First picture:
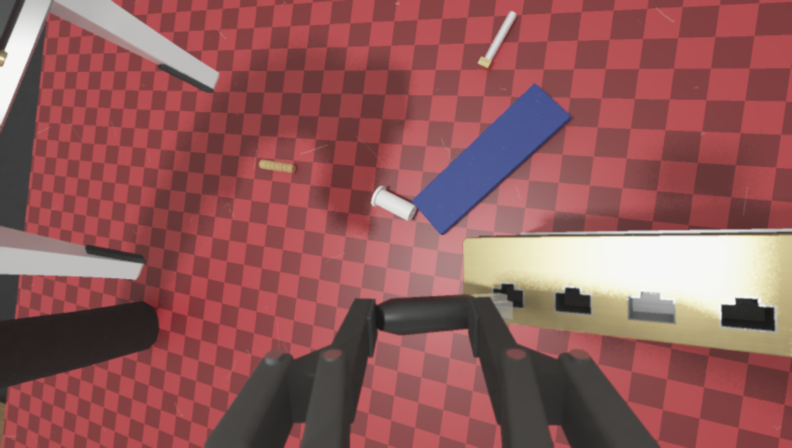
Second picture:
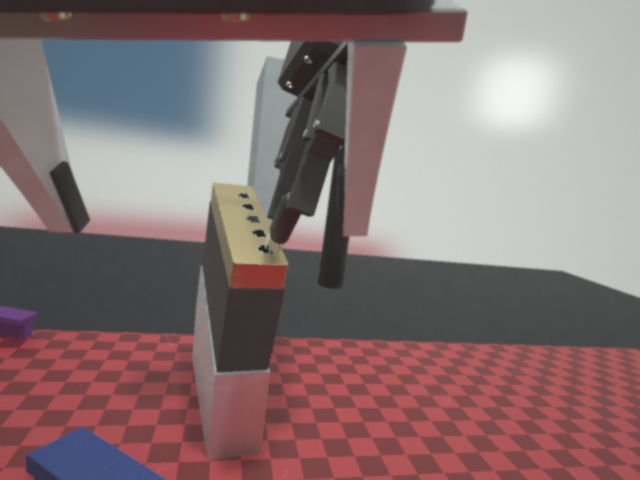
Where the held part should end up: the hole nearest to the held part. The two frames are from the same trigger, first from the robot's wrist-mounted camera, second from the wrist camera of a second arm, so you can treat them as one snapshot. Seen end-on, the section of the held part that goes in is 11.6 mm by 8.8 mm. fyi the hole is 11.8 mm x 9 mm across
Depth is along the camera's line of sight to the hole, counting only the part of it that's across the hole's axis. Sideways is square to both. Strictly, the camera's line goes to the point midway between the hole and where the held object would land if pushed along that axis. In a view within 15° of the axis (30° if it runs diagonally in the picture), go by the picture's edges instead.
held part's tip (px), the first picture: (503, 308)
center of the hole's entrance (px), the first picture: (507, 298)
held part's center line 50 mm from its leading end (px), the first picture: (381, 317)
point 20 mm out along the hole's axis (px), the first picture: (488, 305)
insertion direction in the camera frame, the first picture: [0.57, 0.02, 0.82]
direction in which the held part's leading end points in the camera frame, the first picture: [0.92, 0.02, 0.38]
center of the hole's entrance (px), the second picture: (266, 249)
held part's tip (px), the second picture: (273, 245)
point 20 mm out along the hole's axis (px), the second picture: (271, 221)
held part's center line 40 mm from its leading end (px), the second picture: (289, 210)
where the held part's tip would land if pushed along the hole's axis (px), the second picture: (272, 250)
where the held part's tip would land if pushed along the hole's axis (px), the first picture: (506, 307)

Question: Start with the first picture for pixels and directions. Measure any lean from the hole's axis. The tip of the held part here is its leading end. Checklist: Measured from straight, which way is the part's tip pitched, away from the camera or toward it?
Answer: The tip is pitched 29° toward the camera.

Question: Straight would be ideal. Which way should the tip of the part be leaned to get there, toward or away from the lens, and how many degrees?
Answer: Away from the lens, 29°

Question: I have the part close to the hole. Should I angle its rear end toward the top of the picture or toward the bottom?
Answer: Bottom

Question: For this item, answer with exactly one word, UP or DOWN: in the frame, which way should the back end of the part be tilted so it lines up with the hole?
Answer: DOWN

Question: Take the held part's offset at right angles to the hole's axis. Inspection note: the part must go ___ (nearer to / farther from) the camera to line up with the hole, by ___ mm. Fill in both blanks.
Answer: Nearer to, 2 mm

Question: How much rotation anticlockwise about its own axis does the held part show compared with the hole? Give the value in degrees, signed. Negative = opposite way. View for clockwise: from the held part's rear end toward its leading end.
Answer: 0
